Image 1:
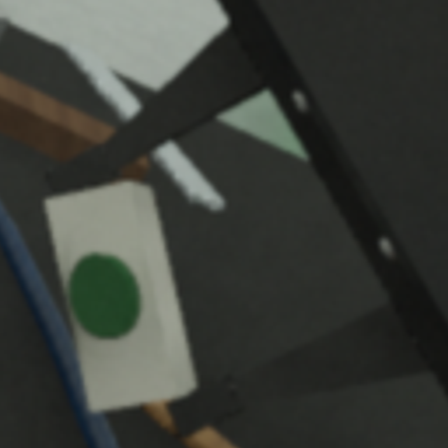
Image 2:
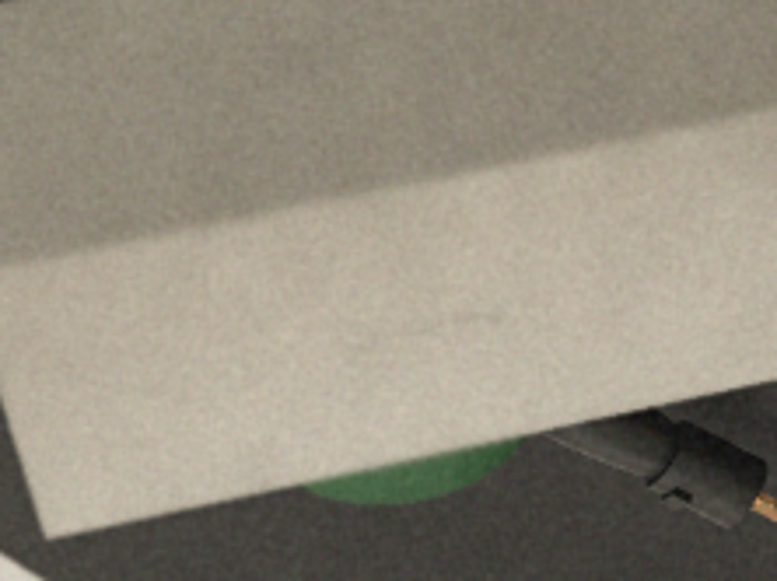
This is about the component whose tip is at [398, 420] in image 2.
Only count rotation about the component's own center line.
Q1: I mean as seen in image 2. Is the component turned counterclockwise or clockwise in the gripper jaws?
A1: Counterclockwise

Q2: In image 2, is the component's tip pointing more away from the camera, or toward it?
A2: Away

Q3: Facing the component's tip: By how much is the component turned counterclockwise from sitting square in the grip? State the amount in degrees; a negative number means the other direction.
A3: -15.6

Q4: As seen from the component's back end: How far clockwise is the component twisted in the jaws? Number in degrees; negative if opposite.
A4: -15.6

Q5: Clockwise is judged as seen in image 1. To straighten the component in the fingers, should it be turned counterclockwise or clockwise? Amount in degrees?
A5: 15.6° counterclockwise
